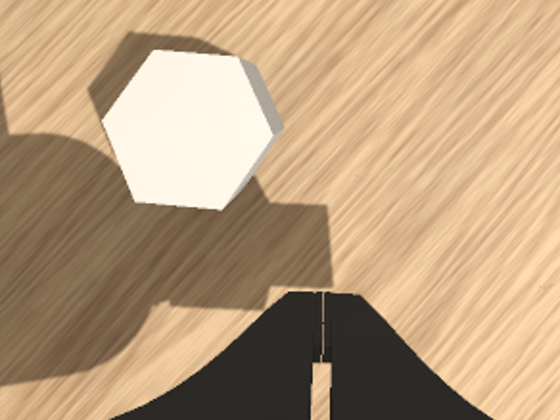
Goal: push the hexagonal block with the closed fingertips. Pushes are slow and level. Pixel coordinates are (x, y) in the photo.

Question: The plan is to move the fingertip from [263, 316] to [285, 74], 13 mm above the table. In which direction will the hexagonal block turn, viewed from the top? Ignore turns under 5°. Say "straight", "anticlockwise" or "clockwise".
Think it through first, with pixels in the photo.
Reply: In the photo, it goes mostly up.
The center of mass is at [203, 124]. Projected to the push's height, it's at [208, 123].
The push's line passes right of the center of mass.
Pushing up, right of the center of mass, turns it counterclockwise.
Answer: anticlockwise
